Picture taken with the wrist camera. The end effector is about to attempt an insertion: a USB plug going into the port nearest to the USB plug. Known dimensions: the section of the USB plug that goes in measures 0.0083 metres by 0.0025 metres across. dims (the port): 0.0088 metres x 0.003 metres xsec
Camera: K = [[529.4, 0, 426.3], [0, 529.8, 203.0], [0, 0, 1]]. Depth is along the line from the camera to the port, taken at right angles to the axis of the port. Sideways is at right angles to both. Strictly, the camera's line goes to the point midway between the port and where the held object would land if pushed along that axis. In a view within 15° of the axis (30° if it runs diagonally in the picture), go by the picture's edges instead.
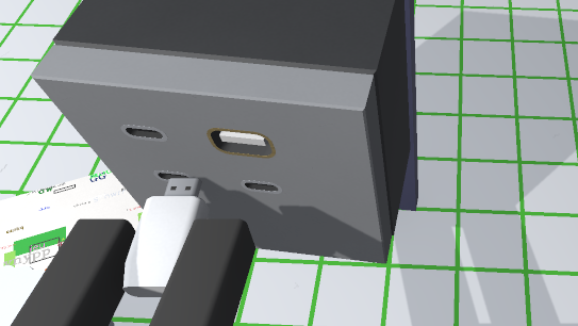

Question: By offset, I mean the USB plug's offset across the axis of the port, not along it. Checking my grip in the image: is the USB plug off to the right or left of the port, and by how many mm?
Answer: Right, 2.8 mm
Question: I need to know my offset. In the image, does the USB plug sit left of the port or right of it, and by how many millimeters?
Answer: Right of it, 2.8 mm
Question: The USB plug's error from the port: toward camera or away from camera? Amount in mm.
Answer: Toward camera, 3.9 mm.
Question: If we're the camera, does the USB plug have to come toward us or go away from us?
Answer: away from us
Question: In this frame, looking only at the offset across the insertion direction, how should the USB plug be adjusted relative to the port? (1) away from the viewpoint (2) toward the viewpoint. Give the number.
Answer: 1
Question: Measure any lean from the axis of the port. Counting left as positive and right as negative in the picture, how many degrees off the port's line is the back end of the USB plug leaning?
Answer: -6°
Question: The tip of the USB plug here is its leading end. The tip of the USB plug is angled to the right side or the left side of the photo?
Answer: It is angled to the left side.
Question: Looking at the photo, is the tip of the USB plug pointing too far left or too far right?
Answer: It's pointing too far left.
